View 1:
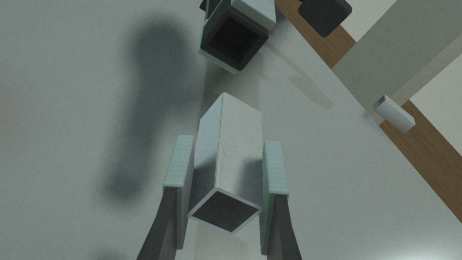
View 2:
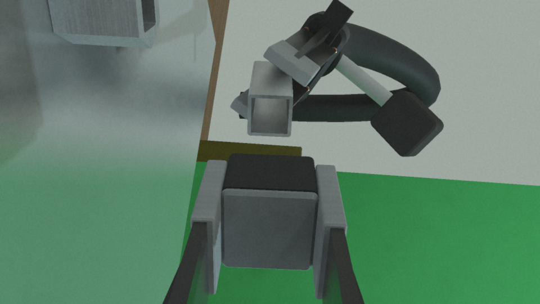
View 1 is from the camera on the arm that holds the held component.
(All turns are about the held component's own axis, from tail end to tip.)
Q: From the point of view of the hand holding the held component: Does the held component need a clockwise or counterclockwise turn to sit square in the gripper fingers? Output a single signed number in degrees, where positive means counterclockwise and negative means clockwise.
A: 31
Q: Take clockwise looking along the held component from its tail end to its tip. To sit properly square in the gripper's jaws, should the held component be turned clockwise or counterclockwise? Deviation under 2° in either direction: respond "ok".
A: counterclockwise
